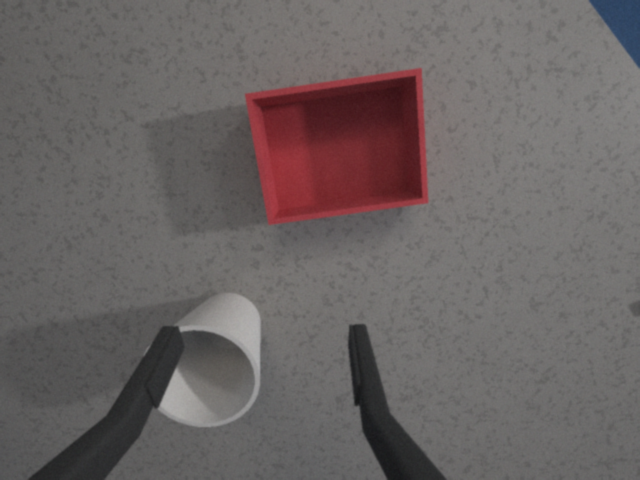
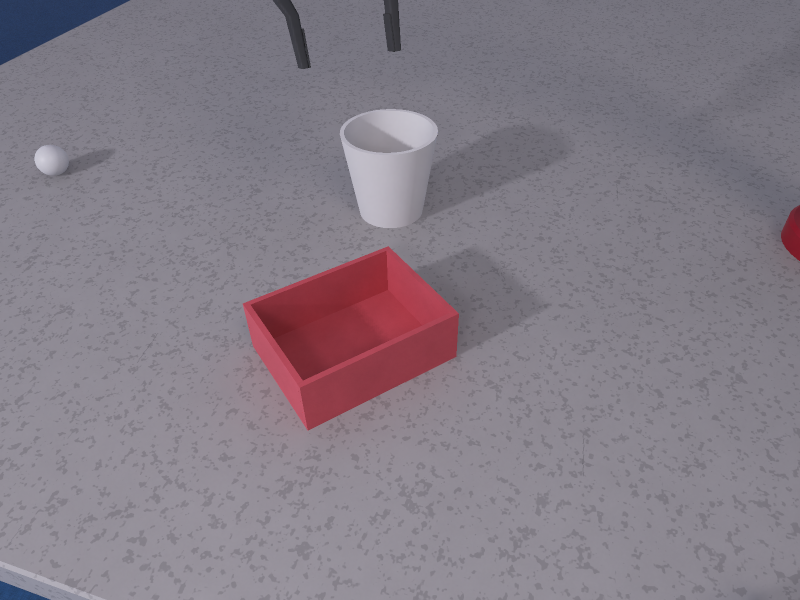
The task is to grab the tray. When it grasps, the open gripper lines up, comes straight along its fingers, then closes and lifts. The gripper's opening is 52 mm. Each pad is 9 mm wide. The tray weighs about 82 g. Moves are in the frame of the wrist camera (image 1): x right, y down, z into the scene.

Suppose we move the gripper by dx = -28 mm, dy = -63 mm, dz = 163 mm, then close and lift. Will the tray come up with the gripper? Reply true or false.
false

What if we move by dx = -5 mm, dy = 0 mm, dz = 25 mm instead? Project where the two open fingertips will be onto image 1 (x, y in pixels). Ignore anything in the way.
(196, 317) and (329, 316)

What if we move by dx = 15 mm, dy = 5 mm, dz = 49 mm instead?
(258, 317) and (371, 316)
